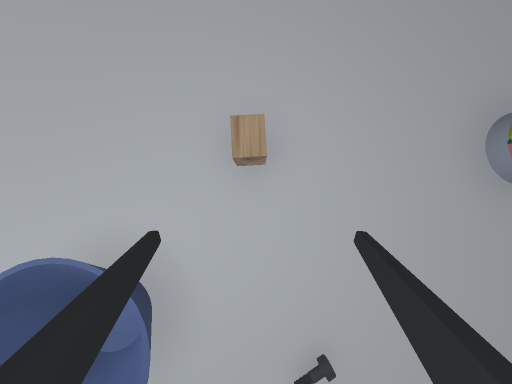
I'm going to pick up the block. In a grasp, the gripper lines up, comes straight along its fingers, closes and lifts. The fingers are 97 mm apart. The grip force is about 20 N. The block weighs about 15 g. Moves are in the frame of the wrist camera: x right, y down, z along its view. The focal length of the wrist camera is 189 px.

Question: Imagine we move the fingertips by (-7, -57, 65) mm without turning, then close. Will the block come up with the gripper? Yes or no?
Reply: Yes

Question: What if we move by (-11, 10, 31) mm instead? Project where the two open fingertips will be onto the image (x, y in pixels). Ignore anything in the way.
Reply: (166, 240) and (313, 241)

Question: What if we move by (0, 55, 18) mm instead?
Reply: (175, 320) and (339, 321)

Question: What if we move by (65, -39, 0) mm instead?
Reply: (290, 157) and (486, 157)

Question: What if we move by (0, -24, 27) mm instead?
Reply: (181, 189) and (332, 189)
